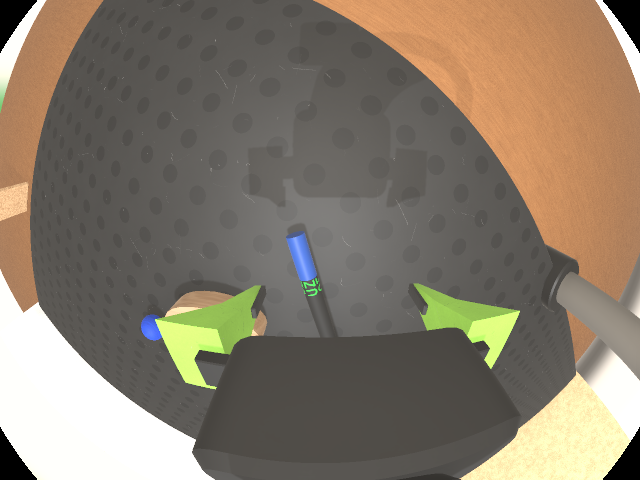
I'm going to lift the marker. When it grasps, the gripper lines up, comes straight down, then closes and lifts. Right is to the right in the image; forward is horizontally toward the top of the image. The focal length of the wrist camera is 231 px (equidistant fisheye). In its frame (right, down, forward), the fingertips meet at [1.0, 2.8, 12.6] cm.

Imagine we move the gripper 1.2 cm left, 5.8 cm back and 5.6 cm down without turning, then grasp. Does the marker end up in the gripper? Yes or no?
No

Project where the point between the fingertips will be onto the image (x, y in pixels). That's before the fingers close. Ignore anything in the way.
[318, 313]

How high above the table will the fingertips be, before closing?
2.4 cm

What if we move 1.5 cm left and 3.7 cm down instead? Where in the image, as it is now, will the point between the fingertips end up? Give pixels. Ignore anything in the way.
[314, 263]

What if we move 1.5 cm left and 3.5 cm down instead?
[313, 264]

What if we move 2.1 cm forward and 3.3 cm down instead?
[336, 236]

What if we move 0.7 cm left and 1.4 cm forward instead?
[325, 267]

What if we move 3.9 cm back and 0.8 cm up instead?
[337, 350]

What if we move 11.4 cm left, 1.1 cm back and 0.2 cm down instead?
[168, 294]

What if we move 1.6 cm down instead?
[336, 277]

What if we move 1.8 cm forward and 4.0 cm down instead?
[335, 236]
